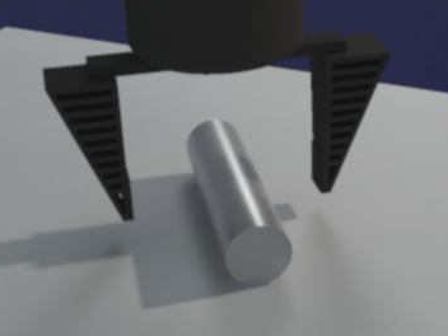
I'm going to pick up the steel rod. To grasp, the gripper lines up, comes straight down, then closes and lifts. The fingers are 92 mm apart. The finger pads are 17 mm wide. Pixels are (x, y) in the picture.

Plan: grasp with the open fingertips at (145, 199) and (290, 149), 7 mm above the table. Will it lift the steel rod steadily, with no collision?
No.
